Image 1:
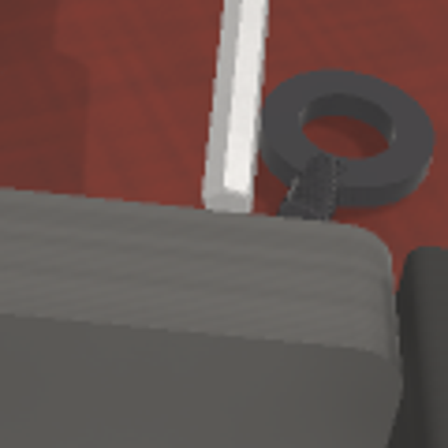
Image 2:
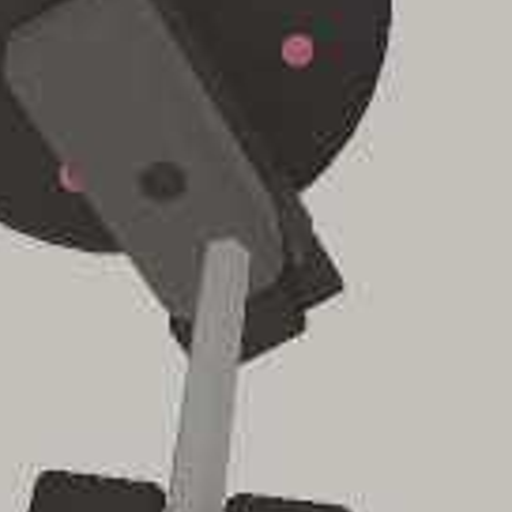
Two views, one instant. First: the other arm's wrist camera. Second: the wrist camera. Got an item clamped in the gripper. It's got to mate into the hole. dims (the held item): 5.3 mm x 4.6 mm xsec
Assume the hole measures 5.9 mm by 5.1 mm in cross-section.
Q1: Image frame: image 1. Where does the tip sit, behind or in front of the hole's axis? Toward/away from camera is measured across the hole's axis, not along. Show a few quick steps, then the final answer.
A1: Image 1: tip at (226, 205), hole at (161, 264)
Image 2: tip at (227, 255), hole at (163, 182)
Let g be the gap along the axis, d the offset away from image 1's camera, and s the offset to the right in image 1
s ≈ 5.7 mm
In image 1 it looks 6.2 mm out along the axis: 0.71 g - 0.7 d + 0.02 s = 6.2
In image 2 it looks 6.4 mm across the axis (right is positive): 0.91 d + 0.42 s = 6.4
Solving: g = 12.9 mm, d = 4.4 mm
Answer: Behind
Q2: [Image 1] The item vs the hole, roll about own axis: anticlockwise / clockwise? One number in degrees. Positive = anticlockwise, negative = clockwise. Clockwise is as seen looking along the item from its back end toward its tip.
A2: -15
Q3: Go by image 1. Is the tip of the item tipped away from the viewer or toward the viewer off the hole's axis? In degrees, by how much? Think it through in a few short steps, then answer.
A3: Tip at (226, 205)
20 mm back along its center line: (241, 60)
If it were straight, that would be at (232, 82)
The difference has a component of 24.9 px toward the viewer
At about 7.25 px/mm, that's 24.9 / 7.25 = 3.4 mm
Its back end leans asin(3.4 / 20) = 10° that way, so its tip points away from the viewer
Answer: 10° away
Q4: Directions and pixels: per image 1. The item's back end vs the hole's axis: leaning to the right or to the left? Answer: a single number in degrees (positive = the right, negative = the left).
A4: 2
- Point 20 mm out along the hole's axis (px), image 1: (175, 122)
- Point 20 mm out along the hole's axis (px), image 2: (169, 261)
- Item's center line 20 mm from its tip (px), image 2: (212, 367)
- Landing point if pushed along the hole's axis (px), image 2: (219, 205)
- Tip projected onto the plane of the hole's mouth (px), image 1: (222, 303)
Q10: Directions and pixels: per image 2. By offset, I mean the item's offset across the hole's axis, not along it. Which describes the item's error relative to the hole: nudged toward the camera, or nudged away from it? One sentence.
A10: It's nudged away from the camera.
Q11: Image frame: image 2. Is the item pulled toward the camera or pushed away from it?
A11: pushed
